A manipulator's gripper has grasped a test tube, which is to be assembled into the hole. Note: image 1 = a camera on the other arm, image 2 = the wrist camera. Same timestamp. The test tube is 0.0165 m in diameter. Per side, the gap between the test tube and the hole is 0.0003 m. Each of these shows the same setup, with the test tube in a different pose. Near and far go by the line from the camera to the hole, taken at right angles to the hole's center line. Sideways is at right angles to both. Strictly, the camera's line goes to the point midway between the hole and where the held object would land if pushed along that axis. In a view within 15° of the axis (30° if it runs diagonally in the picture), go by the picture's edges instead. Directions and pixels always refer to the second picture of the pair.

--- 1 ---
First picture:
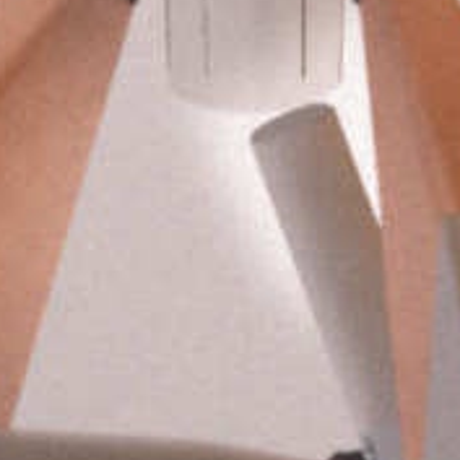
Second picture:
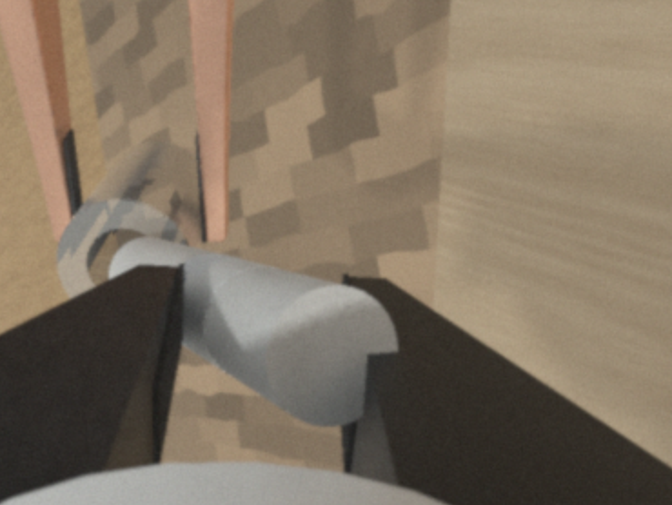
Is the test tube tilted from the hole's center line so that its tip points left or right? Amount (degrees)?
12 deg left

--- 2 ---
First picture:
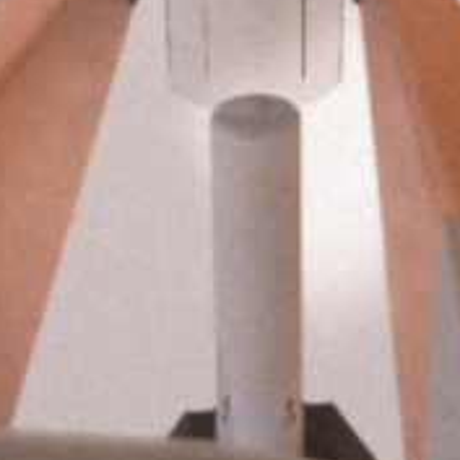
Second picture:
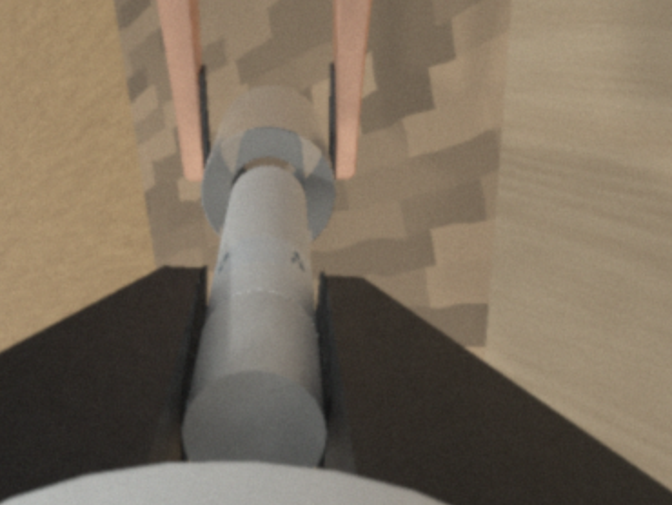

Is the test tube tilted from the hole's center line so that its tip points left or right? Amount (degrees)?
0 deg

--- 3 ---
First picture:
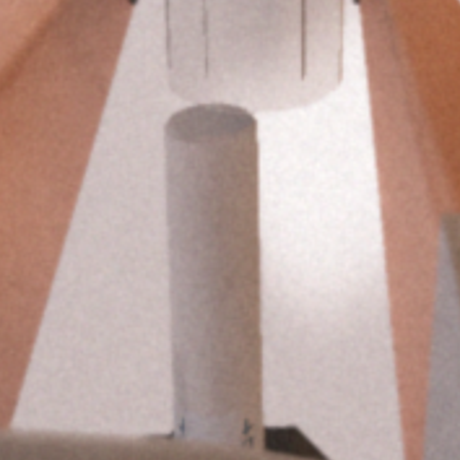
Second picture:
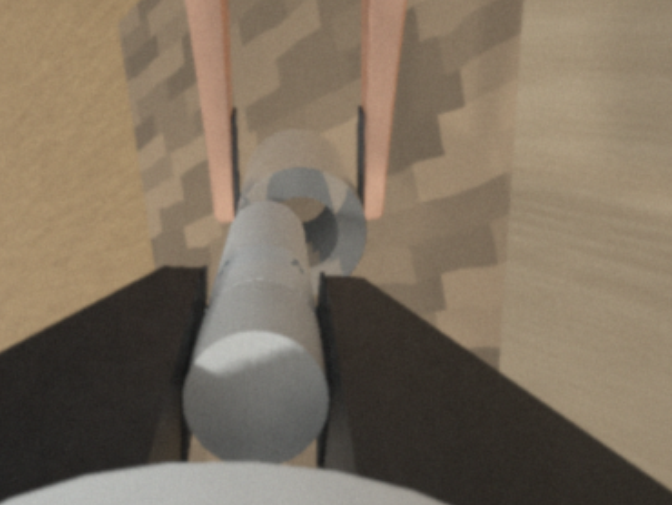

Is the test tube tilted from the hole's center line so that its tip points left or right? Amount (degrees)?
0 deg
